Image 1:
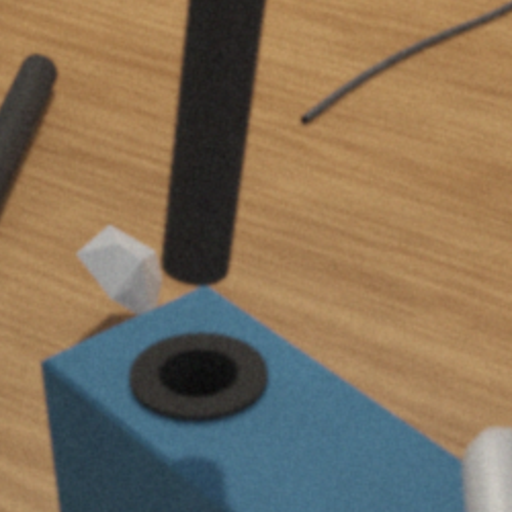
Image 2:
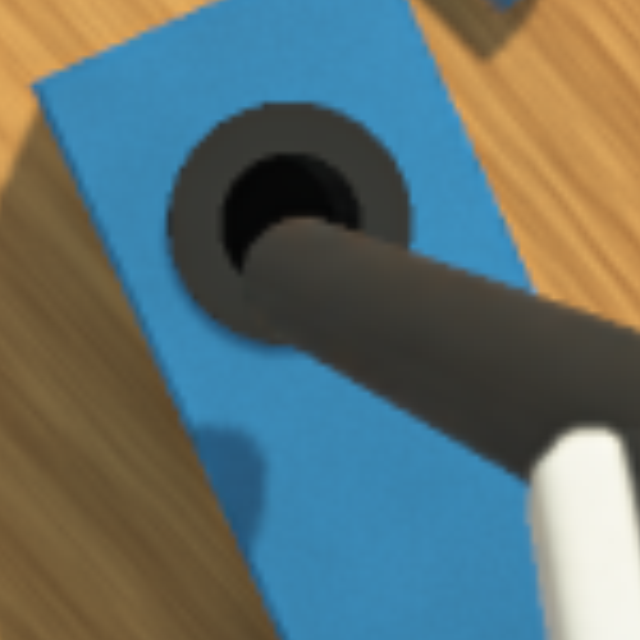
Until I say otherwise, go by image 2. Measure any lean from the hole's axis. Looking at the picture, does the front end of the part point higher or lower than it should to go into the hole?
higher
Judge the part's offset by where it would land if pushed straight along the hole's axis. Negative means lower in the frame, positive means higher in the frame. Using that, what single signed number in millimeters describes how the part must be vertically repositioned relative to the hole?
+4.3 mm
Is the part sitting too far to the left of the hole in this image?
Yes
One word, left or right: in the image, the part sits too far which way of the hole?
left
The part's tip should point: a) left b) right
b
